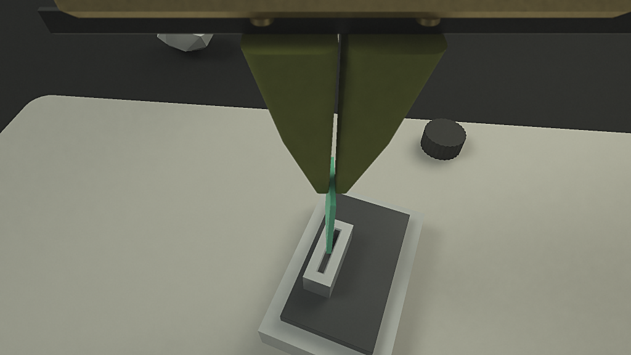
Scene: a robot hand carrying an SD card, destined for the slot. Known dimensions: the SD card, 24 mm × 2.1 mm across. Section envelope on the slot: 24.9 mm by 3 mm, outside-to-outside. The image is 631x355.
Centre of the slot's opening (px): [329, 249]

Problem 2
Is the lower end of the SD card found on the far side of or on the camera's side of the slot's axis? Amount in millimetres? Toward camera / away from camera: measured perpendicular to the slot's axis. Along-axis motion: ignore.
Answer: 4.3 mm to the camera's side

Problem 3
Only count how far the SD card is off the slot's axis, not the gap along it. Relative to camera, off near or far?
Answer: Near
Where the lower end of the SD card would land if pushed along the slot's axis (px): [326, 257]

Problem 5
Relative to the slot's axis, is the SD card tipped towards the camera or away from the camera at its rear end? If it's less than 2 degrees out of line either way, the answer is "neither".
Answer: Away
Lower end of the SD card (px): [328, 229]
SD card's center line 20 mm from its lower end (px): [330, 200]
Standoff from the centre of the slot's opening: 26.2 mm

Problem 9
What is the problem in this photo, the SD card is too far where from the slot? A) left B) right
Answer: A

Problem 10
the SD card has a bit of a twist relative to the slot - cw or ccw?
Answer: ccw
